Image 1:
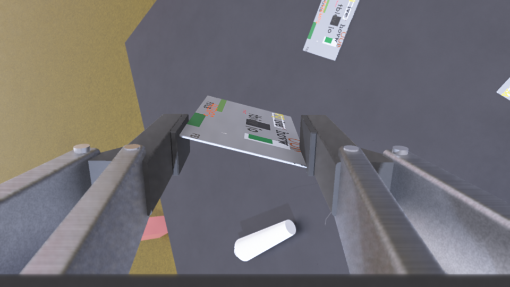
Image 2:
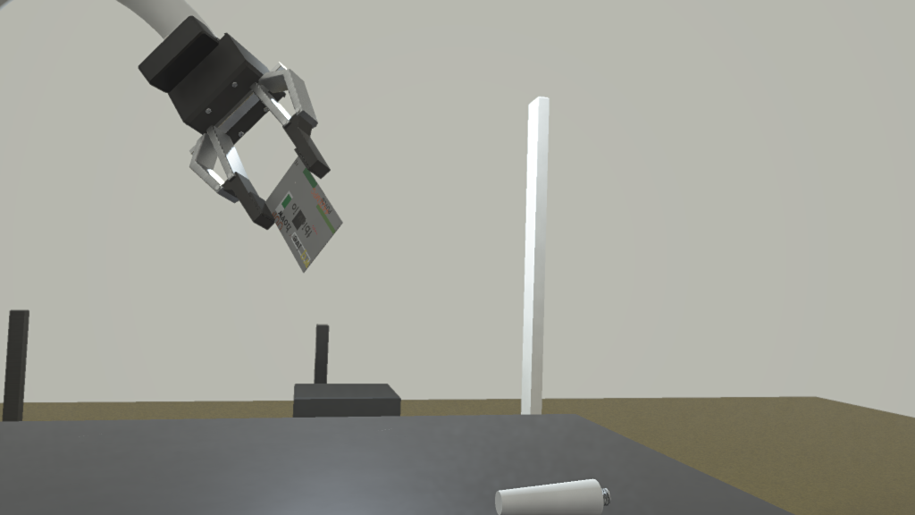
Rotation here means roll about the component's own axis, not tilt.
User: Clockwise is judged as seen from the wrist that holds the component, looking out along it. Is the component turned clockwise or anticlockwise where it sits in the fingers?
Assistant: clockwise
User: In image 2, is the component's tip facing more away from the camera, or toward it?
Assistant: toward
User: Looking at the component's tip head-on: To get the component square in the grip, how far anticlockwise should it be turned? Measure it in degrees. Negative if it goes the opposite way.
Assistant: -14
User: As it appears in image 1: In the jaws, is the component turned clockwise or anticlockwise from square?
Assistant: clockwise
